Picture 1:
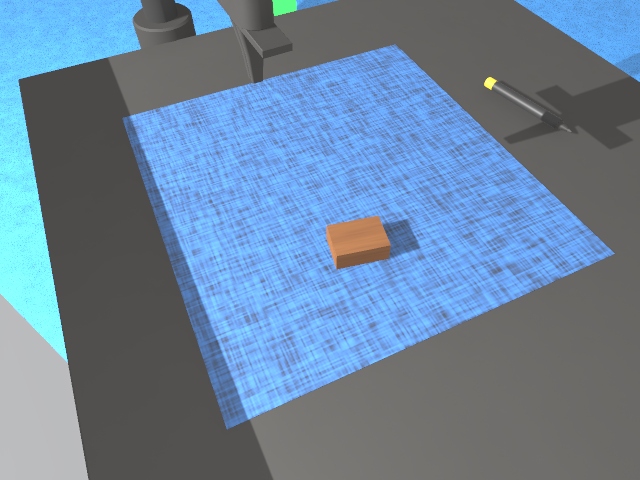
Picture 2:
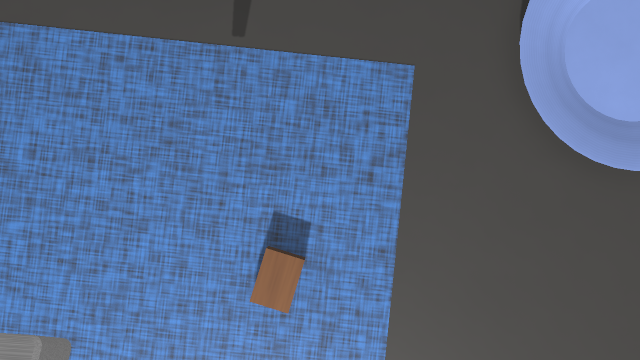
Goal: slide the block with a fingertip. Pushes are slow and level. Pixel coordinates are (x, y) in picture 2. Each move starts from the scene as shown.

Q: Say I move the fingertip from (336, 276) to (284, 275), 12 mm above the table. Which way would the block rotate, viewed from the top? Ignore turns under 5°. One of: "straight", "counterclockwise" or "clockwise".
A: counterclockwise

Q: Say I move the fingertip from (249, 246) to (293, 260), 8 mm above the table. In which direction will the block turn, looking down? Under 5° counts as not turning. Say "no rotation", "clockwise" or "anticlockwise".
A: clockwise

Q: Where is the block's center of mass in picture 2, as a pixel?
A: (278, 278)
